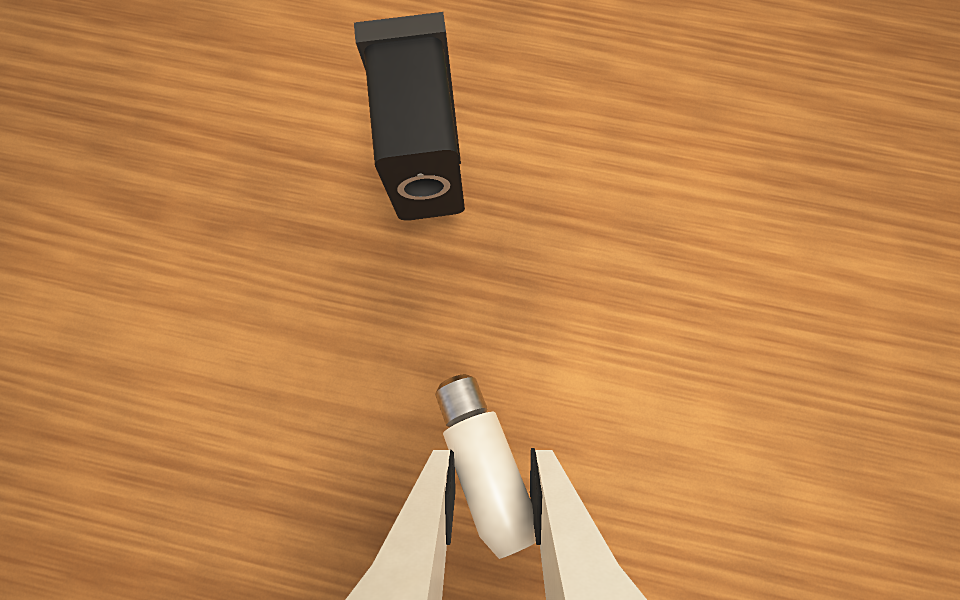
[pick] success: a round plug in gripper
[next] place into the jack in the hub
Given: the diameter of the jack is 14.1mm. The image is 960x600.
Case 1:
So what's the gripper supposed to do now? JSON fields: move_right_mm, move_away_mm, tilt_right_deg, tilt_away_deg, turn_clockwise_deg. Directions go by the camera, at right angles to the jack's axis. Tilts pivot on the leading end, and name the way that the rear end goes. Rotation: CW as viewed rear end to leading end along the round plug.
{"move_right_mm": -2.0, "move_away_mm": 5.9, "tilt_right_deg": -13, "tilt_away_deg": 10, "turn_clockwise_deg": 0}
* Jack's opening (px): x=424, y=187
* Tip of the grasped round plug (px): x=453, y=380
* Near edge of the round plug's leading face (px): x=452, y=377
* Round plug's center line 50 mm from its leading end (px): x=516, y=547
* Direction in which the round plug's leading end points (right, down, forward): [-0.37, -0.85, 0.38]
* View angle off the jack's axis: 64°

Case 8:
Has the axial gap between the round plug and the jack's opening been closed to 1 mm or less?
No
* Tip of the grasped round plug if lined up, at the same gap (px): x=447, y=383
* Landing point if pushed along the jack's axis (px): x=428, y=179
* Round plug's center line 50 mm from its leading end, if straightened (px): x=474, y=555
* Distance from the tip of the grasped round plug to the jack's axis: 0.0062 m
